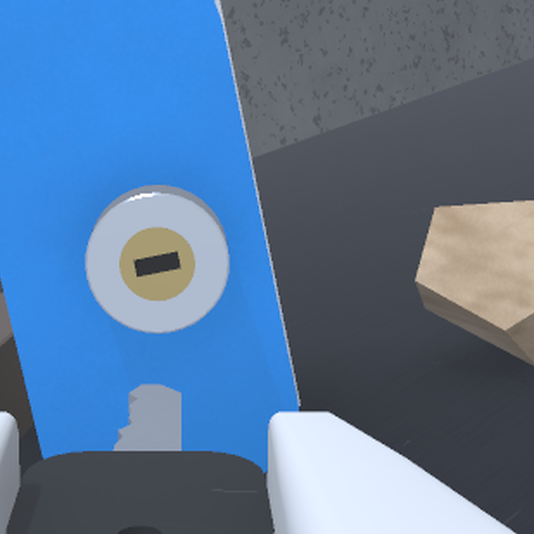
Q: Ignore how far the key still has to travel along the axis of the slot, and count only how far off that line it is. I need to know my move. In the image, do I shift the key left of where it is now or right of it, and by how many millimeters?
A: Left of it, 0.8 mm
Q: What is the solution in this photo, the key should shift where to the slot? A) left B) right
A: A
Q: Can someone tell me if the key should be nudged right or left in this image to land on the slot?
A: It should be nudged left.
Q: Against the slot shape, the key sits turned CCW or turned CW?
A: CW
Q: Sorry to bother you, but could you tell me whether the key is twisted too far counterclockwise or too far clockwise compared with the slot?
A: Clockwise
